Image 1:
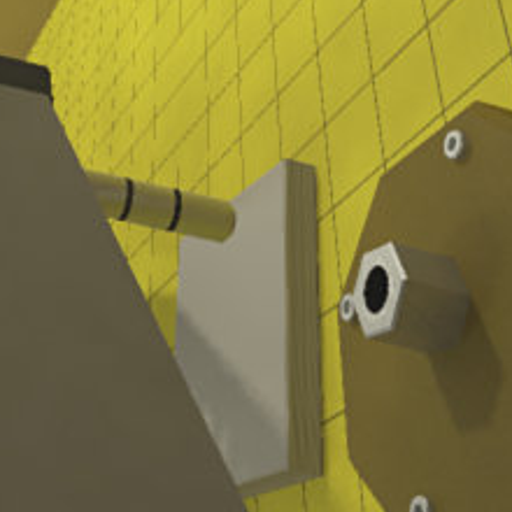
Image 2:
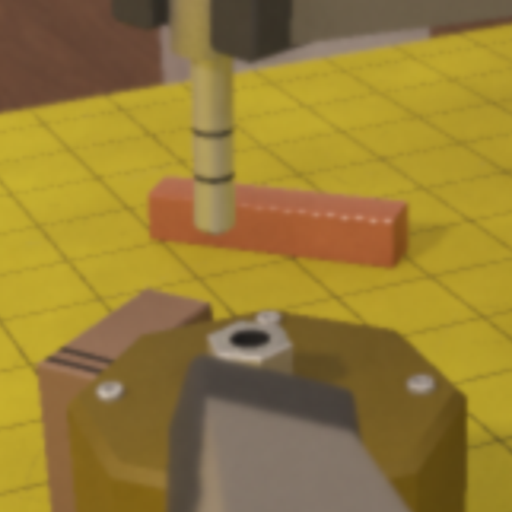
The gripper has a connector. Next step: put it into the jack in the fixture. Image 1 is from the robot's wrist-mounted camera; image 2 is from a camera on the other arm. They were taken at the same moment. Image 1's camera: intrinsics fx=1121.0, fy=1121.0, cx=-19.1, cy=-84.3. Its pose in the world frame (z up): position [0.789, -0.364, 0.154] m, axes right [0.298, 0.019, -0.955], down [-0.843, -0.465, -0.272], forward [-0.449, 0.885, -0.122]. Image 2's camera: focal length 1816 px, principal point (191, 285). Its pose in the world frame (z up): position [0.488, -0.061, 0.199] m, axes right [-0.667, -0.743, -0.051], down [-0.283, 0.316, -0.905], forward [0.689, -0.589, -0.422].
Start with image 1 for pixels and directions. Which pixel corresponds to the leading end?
(230, 222)

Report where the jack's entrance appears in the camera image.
(376, 289)

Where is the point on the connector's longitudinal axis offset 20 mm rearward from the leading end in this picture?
(103, 194)

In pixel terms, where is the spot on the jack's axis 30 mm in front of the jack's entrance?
(186, 241)

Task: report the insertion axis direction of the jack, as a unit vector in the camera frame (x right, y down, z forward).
[0.95, 0.27, 0.12]

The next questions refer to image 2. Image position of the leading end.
(214, 228)

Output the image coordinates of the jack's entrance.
(249, 338)

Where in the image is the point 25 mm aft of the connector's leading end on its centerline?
(212, 78)

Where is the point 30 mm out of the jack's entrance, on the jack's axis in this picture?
(242, 169)

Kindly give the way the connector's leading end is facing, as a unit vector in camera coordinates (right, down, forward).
[0.02, 0.90, 0.43]

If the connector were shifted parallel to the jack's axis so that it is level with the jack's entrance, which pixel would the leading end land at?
(221, 352)

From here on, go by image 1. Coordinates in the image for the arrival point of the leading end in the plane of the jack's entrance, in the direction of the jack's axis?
(363, 257)

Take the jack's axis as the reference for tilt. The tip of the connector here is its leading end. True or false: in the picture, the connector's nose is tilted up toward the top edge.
True

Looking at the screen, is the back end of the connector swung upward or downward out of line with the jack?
downward

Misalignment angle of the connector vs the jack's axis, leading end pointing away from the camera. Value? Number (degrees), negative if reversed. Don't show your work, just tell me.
-0.5

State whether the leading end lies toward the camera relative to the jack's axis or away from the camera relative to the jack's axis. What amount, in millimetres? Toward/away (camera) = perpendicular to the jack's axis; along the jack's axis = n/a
away, 5 mm

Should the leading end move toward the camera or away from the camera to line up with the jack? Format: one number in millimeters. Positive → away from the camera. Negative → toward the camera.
-5

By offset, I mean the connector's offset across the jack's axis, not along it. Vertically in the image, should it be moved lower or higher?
Lower

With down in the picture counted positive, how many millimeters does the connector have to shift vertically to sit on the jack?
4 mm

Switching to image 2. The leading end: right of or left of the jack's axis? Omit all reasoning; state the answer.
left

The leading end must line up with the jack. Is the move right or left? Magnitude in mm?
right, 5 mm

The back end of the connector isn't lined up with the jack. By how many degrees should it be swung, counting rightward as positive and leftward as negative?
-1.8°
